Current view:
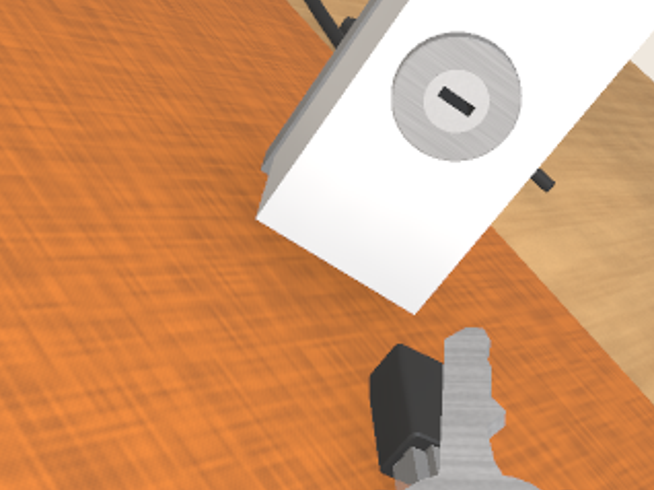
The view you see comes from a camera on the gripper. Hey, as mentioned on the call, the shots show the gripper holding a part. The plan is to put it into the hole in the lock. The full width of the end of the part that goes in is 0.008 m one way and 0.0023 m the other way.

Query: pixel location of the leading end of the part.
[474, 334]
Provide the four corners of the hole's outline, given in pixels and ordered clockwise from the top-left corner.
[444, 85], [475, 107], [468, 117], [436, 95]
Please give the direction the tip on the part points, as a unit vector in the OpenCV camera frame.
[0.05, -0.52, 0.85]
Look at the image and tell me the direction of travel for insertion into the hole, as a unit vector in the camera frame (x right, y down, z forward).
[0.01, -0.52, 0.85]
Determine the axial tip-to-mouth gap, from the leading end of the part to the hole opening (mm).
89.9 mm
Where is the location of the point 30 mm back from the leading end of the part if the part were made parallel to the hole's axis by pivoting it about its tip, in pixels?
[484, 480]
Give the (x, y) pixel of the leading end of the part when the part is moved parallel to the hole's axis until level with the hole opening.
[456, 101]
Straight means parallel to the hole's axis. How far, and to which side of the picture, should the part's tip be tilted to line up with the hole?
2° to the left
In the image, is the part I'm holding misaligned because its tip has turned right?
Yes
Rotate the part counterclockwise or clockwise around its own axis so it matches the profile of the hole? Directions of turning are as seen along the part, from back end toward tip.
clockwise
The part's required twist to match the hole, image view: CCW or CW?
CW
